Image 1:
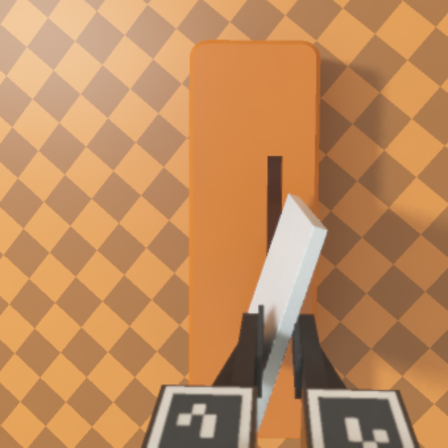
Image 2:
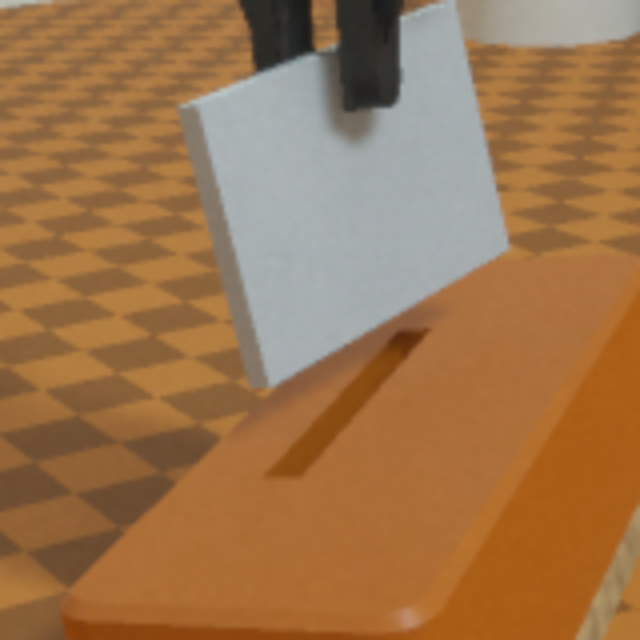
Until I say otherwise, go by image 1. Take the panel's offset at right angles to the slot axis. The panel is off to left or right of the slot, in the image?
Left
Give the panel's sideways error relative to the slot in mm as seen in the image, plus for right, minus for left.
-2.8 mm
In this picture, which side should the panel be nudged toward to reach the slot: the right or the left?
It should be nudged toward the right.
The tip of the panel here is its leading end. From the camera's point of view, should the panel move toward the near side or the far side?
Toward the near side.
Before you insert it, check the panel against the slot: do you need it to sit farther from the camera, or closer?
Closer
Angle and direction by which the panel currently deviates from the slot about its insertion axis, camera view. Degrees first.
18° clockwise
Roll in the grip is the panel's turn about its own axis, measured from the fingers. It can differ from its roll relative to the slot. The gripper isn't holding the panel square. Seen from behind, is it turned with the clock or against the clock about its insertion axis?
It's turned with the clock.
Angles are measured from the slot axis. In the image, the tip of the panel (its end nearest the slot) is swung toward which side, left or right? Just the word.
left
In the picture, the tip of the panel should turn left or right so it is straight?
right
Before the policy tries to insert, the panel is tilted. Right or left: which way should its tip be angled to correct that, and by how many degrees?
Right, 7 degrees
